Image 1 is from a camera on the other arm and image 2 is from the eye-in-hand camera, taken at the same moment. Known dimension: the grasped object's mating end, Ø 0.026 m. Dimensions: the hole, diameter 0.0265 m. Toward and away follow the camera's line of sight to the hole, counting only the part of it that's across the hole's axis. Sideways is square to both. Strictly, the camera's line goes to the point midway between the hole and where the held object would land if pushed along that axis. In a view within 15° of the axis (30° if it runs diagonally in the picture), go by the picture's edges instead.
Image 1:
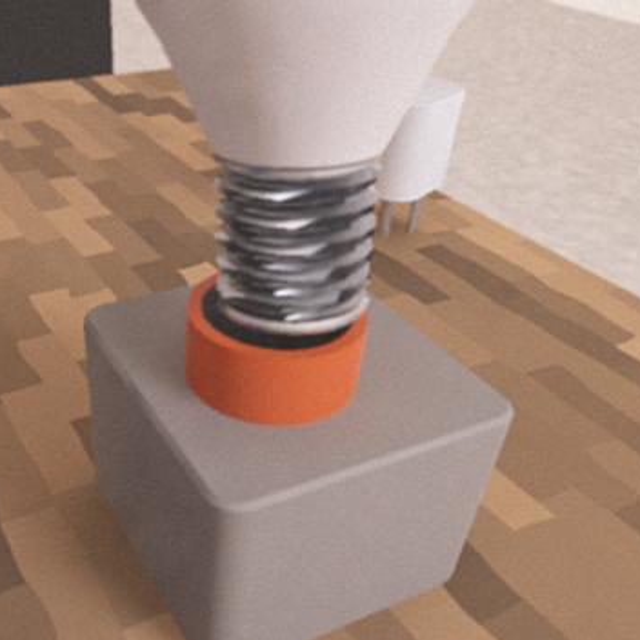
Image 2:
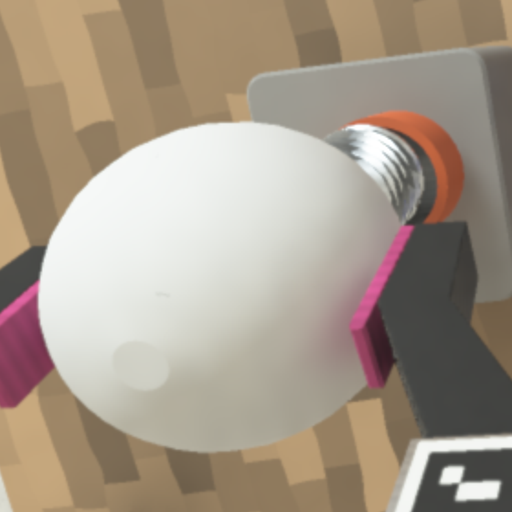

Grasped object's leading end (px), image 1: x=291, y=303
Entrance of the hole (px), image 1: x=277, y=307
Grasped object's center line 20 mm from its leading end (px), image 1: x=296, y=184
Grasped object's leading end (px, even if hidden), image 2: x=371, y=176
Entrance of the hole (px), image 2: x=381, y=183
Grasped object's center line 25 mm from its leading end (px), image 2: x=326, y=213
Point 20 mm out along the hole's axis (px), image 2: x=344, y=201
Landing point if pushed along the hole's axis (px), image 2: x=373, y=175
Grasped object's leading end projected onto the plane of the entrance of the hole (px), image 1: x=290, y=311
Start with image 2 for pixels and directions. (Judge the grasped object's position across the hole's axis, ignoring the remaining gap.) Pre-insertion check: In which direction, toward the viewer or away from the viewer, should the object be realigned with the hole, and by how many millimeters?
Toward the viewer, 1 mm
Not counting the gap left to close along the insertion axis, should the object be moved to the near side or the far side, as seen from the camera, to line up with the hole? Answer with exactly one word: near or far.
near
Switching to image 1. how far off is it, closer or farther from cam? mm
closer, 1 mm
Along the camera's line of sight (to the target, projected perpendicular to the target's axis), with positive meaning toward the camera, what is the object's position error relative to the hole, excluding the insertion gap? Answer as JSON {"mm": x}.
{"mm": 1}
